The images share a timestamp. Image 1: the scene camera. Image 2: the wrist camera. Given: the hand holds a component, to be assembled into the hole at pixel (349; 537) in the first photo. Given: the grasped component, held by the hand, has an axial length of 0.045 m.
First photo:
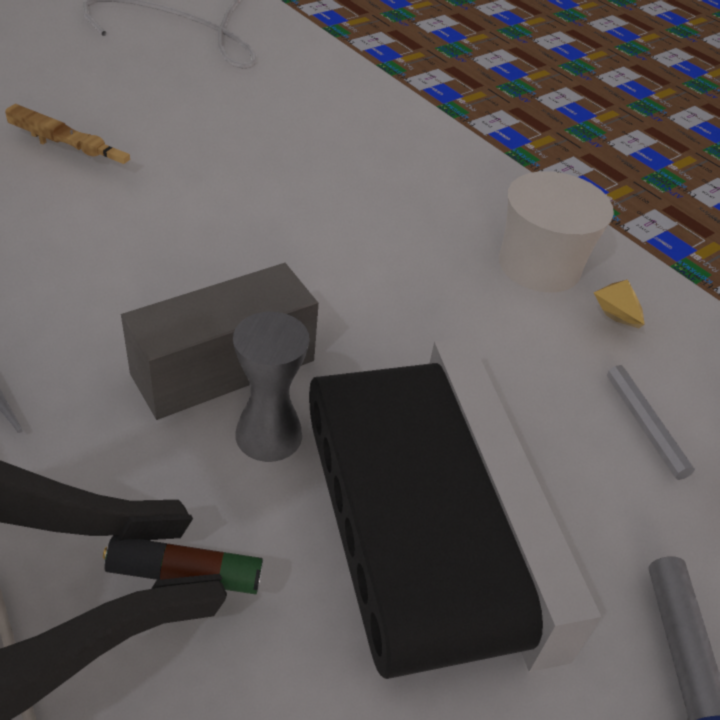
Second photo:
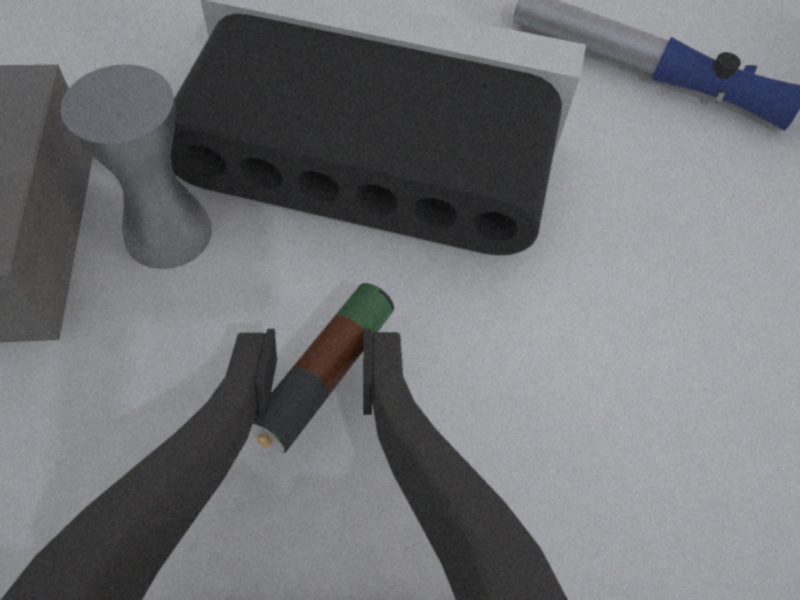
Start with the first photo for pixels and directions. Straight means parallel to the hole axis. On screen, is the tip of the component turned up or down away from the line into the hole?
down
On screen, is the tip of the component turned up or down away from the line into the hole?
down
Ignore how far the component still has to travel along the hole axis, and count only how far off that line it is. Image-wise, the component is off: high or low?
Low
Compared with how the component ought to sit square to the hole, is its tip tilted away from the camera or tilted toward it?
Toward it
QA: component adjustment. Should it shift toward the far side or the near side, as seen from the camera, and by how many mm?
Far side, 3 mm
